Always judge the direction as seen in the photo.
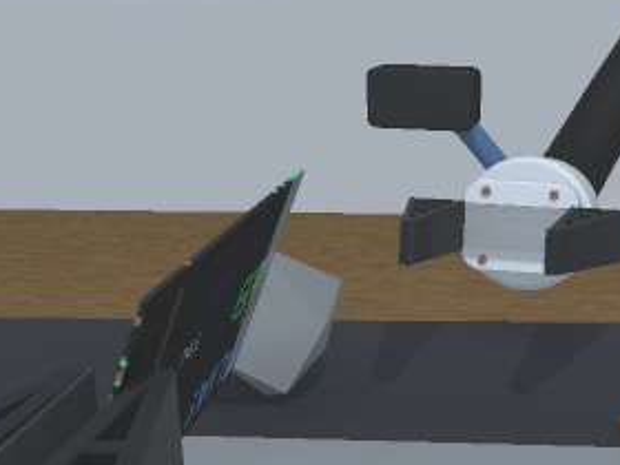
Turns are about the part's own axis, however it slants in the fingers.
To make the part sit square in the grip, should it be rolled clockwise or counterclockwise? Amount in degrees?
22° counterclockwise
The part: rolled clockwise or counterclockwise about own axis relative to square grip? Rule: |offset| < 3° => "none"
clockwise
